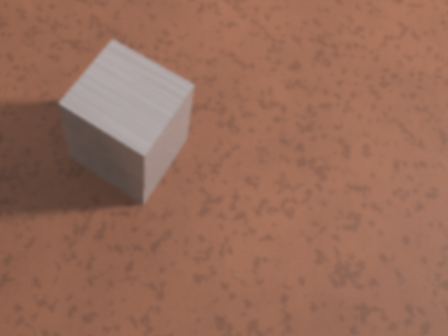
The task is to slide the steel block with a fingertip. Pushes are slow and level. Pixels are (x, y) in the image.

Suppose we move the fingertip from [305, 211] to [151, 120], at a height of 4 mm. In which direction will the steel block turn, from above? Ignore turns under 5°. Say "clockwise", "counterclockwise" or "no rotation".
counterclockwise
